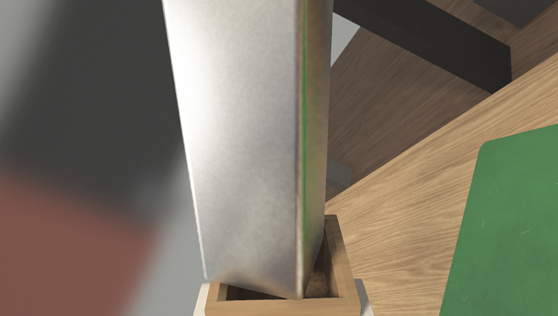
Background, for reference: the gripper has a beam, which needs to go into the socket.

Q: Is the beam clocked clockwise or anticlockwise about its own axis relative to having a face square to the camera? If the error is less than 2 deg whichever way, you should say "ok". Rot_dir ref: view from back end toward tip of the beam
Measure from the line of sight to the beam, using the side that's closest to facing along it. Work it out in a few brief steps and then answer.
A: Across its tip, its midline runs from (224, 245) to (315, 263)
Square to the camera, that would run from (219, 256) to (315, 251)
So it's rolled about 21° clockwise
Answer: Clockwise
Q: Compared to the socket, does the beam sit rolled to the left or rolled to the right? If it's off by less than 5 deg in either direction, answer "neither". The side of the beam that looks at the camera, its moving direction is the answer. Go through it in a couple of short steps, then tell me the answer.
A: Across its tip, its midline runs from (224, 245) to (315, 263)
Matched to the socket, that would run from (219, 255) to (315, 252)
So it's rolled about 19° to the left
Answer: Left
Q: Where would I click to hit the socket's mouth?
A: (281, 254)
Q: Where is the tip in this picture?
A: (268, 253)
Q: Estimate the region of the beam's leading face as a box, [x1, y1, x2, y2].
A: [201, 218, 324, 302]
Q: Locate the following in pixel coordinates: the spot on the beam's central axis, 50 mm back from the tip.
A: (260, 98)
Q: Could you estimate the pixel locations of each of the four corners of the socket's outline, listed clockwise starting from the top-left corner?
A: (236, 225), (325, 222), (339, 291), (224, 295)
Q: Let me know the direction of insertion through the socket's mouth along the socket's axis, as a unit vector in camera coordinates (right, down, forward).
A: [0.02, 0.90, 0.44]
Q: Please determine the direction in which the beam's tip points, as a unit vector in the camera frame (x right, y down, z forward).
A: [0.02, 0.90, 0.44]
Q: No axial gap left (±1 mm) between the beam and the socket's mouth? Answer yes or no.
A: Yes
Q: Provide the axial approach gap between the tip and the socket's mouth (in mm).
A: 0.5 mm
